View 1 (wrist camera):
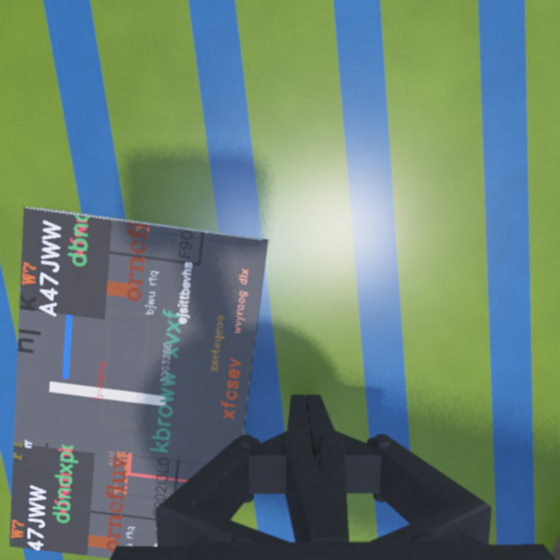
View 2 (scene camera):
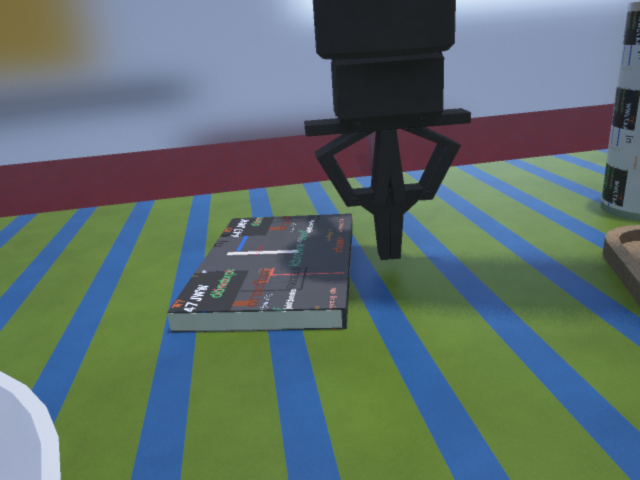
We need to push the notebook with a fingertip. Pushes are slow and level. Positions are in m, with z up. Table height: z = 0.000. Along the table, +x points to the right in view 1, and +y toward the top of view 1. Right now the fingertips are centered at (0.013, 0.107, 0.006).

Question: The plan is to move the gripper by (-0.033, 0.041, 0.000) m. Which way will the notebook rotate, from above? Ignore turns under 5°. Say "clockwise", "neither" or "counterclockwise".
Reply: counterclockwise

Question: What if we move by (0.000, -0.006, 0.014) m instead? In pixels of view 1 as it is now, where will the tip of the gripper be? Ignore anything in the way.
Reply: (308, 443)

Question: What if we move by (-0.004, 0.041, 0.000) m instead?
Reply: (296, 305)

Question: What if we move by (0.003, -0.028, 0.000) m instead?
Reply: (311, 476)

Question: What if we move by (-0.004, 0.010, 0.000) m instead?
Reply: (294, 384)

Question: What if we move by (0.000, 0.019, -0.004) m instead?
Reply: (305, 359)
